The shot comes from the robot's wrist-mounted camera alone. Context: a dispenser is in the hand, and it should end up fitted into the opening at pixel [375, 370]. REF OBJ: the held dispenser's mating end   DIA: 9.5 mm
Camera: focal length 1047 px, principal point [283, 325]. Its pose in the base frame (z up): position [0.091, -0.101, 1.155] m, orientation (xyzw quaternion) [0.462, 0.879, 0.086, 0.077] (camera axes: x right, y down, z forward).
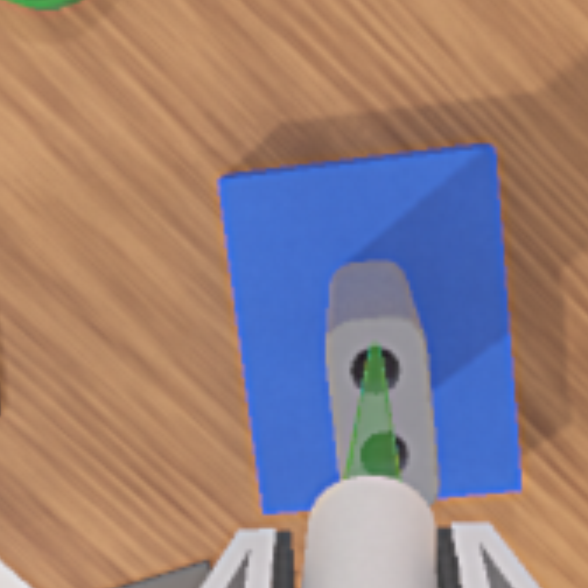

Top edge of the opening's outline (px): [375, 346]
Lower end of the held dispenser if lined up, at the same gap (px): [381, 427]
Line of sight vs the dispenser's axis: 25 deg
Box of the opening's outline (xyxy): [350, 346, 400, 394]
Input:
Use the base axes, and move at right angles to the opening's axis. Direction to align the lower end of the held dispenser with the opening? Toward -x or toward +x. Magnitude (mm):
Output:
+x, 12 mm
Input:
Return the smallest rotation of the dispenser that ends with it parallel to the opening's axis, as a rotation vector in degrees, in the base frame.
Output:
[5, -11, 0]
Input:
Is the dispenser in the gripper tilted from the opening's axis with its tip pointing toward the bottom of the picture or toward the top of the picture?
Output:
Up
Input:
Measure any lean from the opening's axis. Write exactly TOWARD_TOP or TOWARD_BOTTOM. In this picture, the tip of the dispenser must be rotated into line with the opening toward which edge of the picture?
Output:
TOWARD_BOTTOM
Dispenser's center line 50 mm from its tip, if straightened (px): [386, 438]
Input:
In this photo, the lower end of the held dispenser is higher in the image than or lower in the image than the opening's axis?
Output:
Higher
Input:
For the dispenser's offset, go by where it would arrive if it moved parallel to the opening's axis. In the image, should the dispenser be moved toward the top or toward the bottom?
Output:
Bottom
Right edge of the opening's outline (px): [400, 371]
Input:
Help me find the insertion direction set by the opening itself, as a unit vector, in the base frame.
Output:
[0.00, 0.00, -1.00]
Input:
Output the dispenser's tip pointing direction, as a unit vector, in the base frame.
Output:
[-0.18, -0.08, -0.98]
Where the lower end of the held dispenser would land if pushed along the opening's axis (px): [369, 302]
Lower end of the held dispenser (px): [375, 346]
